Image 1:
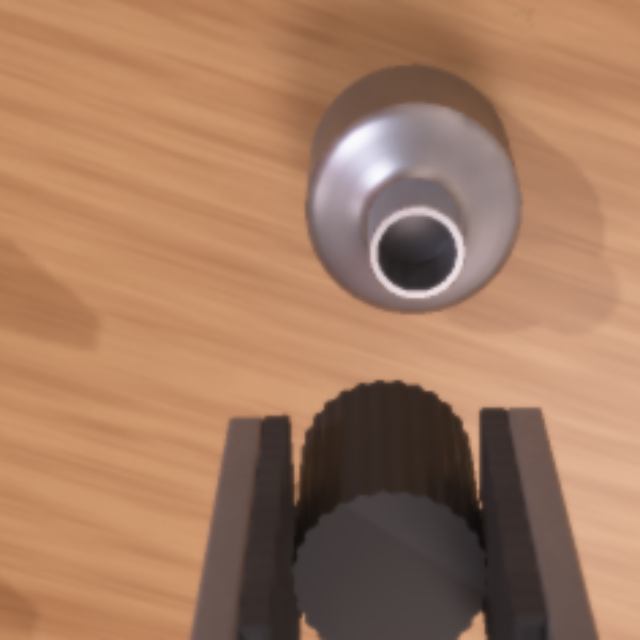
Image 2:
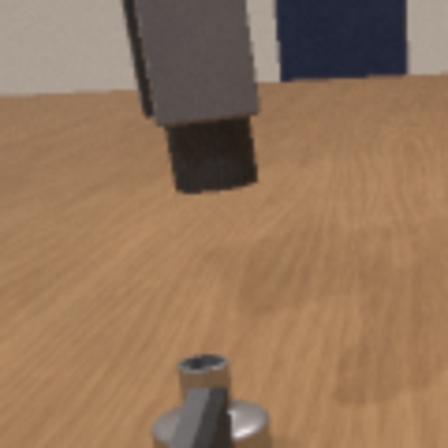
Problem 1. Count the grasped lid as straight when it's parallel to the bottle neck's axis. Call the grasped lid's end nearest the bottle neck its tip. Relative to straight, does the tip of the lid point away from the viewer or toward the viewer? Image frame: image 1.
away
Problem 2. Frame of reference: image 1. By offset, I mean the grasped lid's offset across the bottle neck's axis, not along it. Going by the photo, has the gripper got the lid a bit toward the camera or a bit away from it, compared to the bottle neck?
A bit away from the camera, 6.7 mm.
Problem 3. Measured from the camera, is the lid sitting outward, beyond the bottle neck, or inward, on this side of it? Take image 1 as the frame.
Outward
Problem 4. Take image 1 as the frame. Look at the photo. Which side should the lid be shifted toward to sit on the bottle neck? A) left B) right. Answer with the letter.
B
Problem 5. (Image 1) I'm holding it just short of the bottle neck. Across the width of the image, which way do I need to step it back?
To the right.
